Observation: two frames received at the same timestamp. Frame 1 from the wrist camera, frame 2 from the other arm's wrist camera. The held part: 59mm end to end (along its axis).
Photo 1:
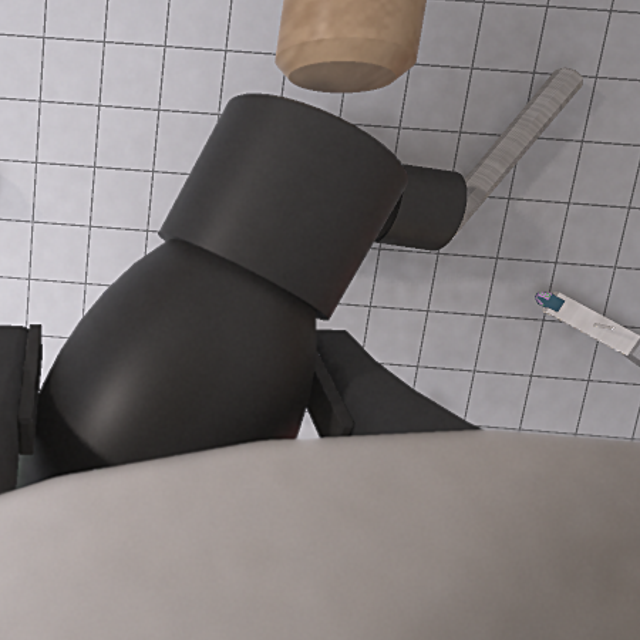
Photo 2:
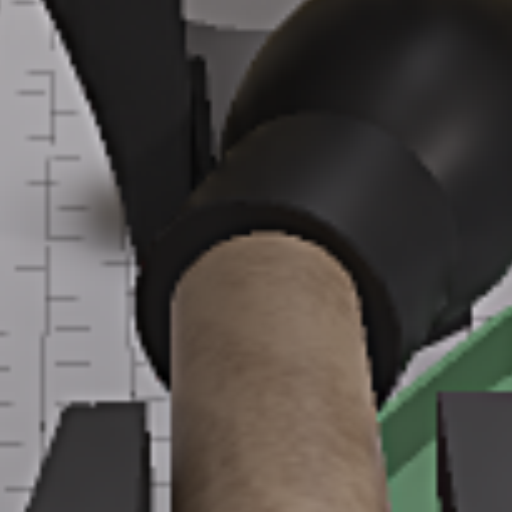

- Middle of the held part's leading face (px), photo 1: [313, 144]
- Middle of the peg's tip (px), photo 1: [340, 78]
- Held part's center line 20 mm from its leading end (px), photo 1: [231, 293]
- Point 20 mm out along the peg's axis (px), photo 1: [312, 260]
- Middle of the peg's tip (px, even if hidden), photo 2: [263, 309]
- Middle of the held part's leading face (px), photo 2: [264, 330]
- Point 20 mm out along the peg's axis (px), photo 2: [254, 197]
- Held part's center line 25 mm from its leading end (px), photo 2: [355, 203]
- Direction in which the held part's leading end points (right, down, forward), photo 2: [-0.33, 0.53, -0.79]
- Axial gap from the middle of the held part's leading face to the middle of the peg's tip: 6.2 mm
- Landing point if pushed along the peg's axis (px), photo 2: [267, 367]
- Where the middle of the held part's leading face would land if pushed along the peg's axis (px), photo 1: [321, 91]

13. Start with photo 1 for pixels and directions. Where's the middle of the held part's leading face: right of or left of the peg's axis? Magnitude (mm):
1.8 mm left

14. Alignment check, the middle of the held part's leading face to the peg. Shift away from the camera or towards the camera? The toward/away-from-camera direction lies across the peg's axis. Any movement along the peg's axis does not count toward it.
Towards

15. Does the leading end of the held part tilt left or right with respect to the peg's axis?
Right

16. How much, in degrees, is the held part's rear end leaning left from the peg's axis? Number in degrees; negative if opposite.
20
